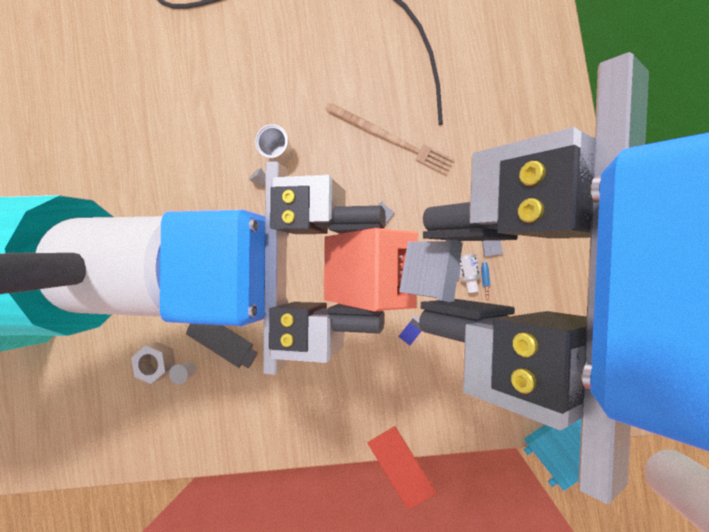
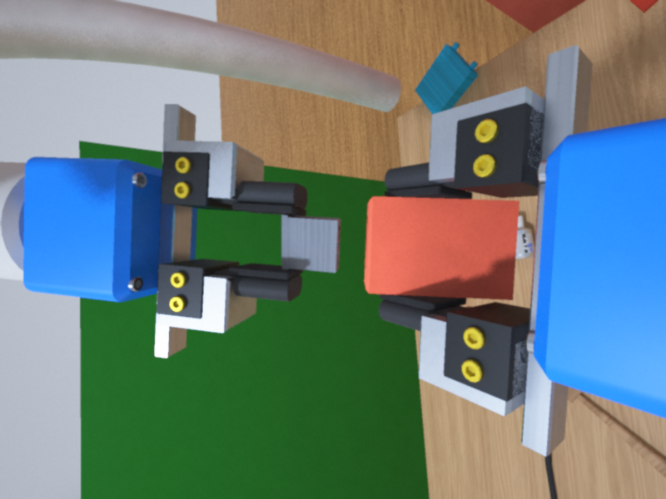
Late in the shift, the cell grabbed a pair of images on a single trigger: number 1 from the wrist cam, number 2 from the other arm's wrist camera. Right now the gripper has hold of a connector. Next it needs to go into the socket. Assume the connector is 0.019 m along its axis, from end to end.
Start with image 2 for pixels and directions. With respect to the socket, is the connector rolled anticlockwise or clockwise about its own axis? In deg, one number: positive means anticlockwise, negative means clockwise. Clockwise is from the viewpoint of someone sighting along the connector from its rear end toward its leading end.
-11
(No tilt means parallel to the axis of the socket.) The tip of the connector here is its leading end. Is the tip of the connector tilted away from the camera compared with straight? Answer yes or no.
no
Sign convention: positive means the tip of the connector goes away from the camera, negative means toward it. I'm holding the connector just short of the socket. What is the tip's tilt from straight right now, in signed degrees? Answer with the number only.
-6
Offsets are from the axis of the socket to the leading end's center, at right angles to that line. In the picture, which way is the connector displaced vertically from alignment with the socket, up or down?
Down
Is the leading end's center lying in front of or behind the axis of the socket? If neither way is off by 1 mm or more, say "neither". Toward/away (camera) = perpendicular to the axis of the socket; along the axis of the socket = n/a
in front
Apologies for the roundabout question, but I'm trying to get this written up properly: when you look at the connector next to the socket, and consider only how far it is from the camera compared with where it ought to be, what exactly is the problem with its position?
It's too close to the camera
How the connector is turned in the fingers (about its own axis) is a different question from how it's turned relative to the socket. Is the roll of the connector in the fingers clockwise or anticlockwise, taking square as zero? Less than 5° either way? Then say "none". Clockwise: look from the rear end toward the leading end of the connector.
clockwise
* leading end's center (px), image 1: [408, 268]
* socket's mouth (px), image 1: [403, 272]
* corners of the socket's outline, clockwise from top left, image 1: [397, 247], [410, 248], [409, 295], [397, 296]
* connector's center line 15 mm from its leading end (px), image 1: [441, 270]
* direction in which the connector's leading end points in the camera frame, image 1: [-0.59, -0.04, 0.81]
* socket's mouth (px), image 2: [366, 241]
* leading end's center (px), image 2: [338, 245]
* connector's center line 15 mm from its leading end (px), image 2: [296, 242]
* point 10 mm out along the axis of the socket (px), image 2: [338, 240]
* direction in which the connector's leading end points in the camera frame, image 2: [0.98, 0.08, -0.17]
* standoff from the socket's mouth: 10 mm
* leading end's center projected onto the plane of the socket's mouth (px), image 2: [367, 246]
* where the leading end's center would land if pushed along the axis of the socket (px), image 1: [392, 267]
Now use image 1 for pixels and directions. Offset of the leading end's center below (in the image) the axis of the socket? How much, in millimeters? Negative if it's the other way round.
-2
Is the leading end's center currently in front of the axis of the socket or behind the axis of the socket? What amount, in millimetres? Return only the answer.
in front, 5 mm
